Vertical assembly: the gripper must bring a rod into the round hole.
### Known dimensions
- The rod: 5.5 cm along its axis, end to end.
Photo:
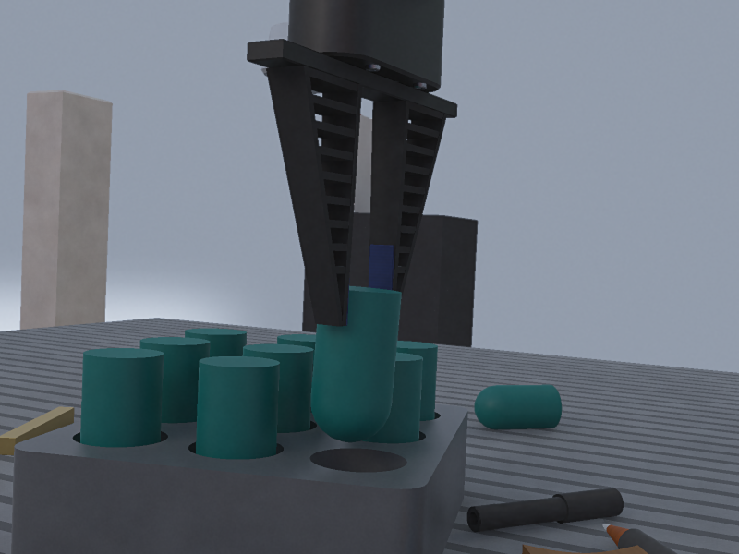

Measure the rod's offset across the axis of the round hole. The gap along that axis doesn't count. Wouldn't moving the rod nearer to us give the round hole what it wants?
Yes
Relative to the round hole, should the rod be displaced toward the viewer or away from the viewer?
Toward the viewer
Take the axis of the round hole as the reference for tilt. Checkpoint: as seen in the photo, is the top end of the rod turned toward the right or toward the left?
right
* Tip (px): (347, 440)
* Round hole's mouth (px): (358, 459)
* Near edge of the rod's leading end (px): (347, 442)
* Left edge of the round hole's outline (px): (309, 457)
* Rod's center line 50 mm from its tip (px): (359, 302)
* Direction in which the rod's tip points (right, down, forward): [-0.09, 1.00, 0.04]
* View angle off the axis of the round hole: 76°
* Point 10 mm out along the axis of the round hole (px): (359, 431)
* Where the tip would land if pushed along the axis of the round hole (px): (347, 456)
